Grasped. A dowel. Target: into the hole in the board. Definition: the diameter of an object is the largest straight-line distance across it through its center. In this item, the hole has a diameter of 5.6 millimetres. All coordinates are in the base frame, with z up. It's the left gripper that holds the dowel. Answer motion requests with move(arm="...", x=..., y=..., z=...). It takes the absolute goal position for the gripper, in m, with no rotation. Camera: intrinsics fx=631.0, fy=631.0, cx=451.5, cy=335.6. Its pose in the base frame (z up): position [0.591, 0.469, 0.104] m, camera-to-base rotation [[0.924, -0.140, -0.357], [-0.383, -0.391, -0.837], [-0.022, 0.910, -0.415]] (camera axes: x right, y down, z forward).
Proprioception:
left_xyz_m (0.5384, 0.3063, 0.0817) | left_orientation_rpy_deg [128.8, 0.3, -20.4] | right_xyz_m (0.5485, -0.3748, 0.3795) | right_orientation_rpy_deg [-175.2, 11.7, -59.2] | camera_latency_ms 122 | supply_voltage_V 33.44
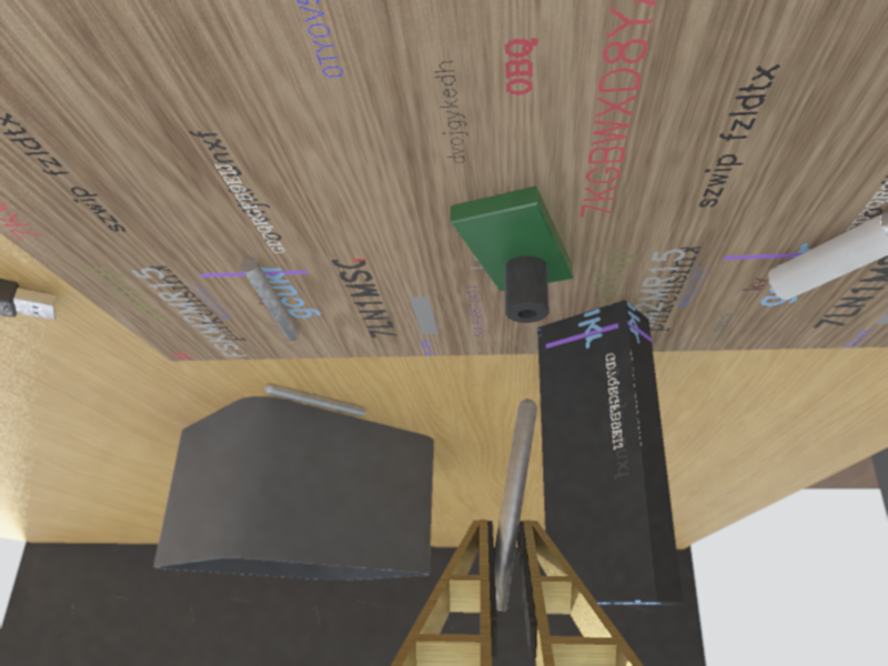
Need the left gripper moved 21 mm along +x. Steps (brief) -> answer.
Now at (0.5384, 0.3063, 0.0817)
Move by (0.0210, 0.0000, 0.0000)
x: 0.5384 + 0.0210 = 0.5594
y: 0.3063 + 0.0000 = 0.3063
z: 0.0817 + 0.0000 = 0.0817
Final answer: move(arm="left", x=0.5594, y=0.3063, z=0.0817)
